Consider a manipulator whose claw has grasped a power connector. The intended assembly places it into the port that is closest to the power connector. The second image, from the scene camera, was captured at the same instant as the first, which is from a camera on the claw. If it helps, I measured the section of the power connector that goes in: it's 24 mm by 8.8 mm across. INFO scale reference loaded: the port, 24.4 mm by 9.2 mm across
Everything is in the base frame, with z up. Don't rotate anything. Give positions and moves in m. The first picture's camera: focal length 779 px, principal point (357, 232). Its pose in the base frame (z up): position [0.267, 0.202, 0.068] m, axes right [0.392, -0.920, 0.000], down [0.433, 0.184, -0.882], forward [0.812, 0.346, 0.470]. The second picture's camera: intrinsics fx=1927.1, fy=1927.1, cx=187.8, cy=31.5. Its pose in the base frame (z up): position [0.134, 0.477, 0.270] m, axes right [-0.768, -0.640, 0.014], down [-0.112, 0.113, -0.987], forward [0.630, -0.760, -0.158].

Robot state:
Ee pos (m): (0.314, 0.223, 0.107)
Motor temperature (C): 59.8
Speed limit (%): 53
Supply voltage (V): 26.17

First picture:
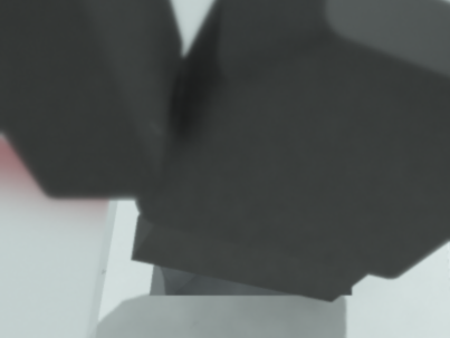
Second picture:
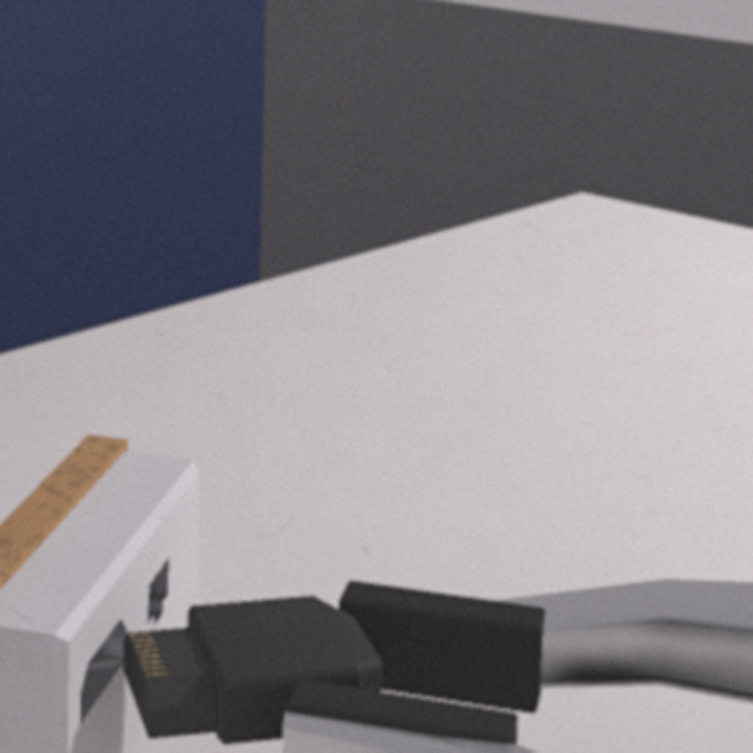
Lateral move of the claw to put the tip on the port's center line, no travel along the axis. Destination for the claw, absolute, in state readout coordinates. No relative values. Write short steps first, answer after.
Now at (0.314, 0.223, 0.107)
Move by (0.000, -0.001, 0.001)
x: 0.314 + 0.000 = 0.314
y: 0.223 - 0.001 = 0.222
z: 0.107 + 0.001 = 0.108
So: (0.314, 0.222, 0.108)

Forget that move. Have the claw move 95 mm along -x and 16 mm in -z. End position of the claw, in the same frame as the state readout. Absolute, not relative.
(0.219, 0.223, 0.091)
